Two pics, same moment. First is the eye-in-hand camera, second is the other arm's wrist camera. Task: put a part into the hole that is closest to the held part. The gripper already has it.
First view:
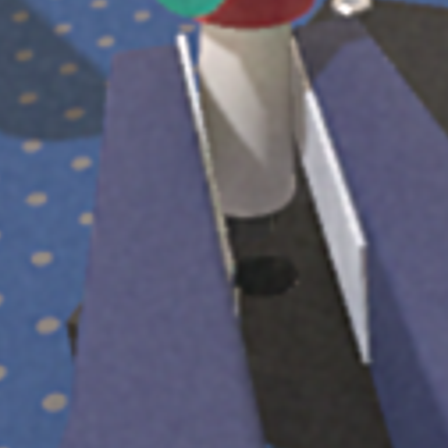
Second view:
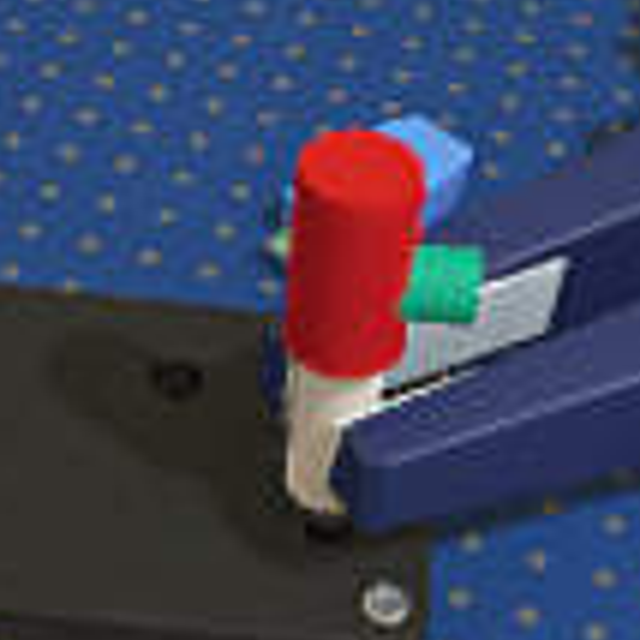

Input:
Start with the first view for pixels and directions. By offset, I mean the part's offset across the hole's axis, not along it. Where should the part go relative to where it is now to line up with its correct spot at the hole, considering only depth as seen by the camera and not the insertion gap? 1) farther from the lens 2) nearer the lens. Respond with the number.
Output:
2
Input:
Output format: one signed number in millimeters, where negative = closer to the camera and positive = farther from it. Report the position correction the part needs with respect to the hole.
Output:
-1.6
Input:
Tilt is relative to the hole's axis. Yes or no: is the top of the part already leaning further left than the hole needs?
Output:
no
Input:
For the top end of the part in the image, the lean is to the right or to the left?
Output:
right
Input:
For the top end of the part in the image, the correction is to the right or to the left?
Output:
left
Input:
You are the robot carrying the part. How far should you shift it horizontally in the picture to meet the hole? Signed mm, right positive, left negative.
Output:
+1.6 mm
